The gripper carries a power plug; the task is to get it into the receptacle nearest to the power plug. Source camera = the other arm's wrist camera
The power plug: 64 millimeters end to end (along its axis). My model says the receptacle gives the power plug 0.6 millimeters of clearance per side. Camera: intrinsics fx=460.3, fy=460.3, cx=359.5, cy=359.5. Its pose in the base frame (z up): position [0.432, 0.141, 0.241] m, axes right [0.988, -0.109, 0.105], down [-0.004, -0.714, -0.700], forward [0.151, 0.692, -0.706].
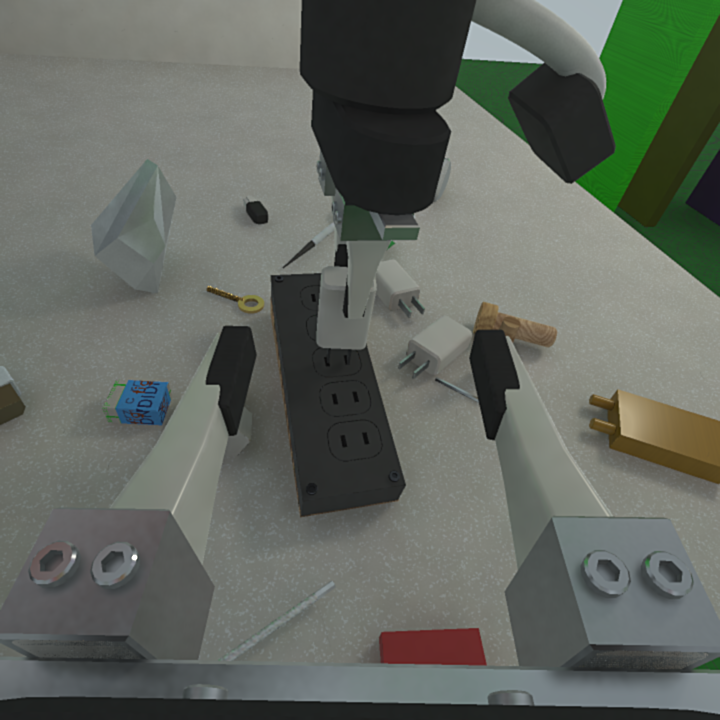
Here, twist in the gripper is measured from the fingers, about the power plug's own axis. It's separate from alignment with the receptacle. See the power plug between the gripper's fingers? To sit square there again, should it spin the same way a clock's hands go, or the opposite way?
It should spin the opposite way to a clock's hands, by 10°.
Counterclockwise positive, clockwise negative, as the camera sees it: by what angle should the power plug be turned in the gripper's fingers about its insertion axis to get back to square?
10°
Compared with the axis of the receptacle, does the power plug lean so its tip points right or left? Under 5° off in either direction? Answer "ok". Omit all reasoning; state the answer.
ok
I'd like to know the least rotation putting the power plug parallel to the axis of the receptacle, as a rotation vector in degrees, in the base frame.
[7, 0, 0]
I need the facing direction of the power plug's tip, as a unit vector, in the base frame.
[-0.02, 0.01, -1.00]
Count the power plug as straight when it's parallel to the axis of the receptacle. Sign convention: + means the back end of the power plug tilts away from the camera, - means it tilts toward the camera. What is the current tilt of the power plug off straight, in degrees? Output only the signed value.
+7
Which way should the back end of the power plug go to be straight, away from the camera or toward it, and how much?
Toward the camera, 7 degrees.
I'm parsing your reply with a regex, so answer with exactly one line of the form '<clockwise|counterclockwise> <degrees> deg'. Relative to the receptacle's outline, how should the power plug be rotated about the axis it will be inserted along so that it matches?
counterclockwise 10 deg
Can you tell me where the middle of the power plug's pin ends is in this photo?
[338, 360]
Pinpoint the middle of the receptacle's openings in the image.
[336, 360]
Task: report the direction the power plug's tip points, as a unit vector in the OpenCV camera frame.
[-0.13, 0.69, 0.71]
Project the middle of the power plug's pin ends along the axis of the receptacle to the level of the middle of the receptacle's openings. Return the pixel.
[337, 362]
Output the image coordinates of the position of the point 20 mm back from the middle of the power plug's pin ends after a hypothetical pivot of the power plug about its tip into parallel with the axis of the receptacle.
[341, 339]
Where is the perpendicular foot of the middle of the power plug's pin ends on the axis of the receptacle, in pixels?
[337, 357]
